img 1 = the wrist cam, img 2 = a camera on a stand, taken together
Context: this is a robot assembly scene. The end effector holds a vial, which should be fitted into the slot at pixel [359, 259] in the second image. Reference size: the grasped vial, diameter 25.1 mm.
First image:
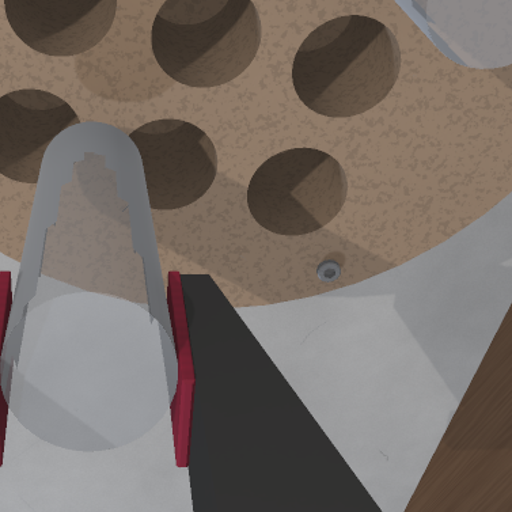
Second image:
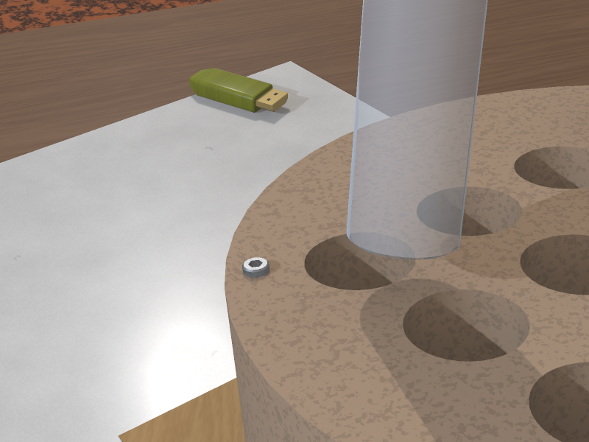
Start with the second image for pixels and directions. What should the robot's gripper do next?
Swing the vial's back end 7° left and 9° toward the camera, pivoting on its leading end. Move the vial 10.0 mm left and 12.3 mm away from the camera. Then push it straight in.
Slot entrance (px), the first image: (31, 137)
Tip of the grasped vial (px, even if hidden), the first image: (92, 170)
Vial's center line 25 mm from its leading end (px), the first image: (91, 201)
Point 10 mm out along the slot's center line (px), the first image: (29, 155)
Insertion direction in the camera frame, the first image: [-0.01, -0.52, 0.85]
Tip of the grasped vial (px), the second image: (402, 240)
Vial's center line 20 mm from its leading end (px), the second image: (410, 153)
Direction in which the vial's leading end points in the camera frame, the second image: [-0.05, 0.94, 0.33]
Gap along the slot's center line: 11.8 mm
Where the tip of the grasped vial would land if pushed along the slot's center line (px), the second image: (404, 285)
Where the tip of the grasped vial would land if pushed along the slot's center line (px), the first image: (92, 149)

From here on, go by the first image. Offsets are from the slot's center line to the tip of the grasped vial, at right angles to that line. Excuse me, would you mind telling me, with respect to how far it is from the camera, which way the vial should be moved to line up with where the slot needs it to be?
Nearer the camera

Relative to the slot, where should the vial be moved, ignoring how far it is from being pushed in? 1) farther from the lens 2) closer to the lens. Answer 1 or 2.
2
